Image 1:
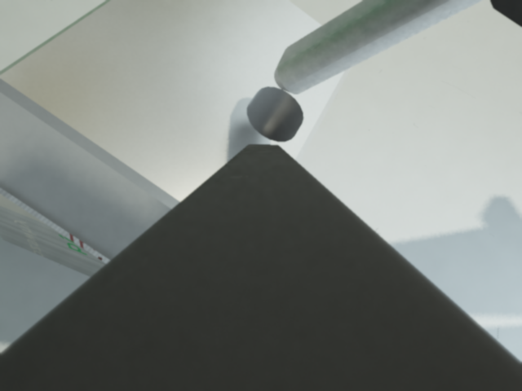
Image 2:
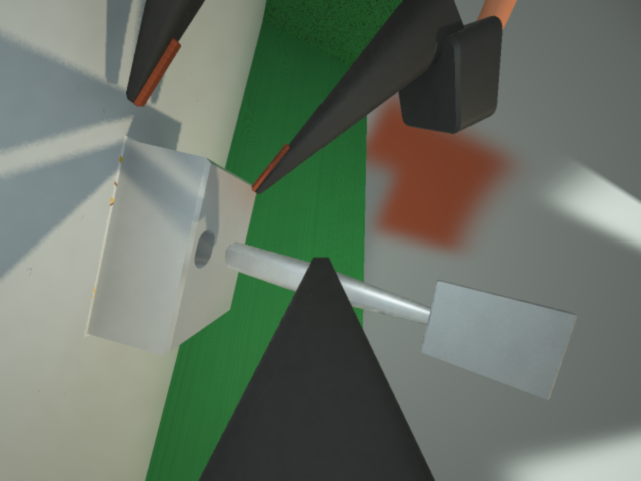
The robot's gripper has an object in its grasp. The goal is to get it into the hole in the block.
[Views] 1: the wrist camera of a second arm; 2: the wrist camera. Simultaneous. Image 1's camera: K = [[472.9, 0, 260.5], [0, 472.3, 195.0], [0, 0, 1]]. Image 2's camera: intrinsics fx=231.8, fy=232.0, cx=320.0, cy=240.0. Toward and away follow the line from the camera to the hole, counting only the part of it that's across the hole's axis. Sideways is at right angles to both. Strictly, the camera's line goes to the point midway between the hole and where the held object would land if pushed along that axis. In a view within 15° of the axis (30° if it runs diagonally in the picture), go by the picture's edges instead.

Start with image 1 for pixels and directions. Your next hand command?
Swing the object's back end 21° left, pivoting on its leading end. Turn it 7° clockwise, as seen from its back end. Shift the object 4.6 mm right. Then push it straight in.

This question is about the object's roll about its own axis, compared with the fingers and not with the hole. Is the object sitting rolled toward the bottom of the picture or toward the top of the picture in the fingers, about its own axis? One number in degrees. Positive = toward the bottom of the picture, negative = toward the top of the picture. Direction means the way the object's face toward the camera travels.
-17
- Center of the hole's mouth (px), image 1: (276, 113)
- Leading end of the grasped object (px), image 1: (283, 75)
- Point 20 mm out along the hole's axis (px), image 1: (309, 67)
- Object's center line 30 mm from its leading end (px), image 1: (373, 24)
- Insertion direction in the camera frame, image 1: [-0.43, 0.48, 0.77]
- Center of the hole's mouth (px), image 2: (205, 248)
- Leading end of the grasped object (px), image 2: (229, 253)
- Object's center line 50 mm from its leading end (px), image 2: (302, 276)
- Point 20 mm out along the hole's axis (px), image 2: (238, 257)
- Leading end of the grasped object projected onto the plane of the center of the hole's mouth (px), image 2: (209, 248)
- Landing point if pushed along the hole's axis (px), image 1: (264, 104)

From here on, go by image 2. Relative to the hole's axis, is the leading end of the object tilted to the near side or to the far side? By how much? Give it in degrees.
Far side, 21°

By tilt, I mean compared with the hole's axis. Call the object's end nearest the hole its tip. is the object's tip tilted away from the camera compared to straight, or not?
yes
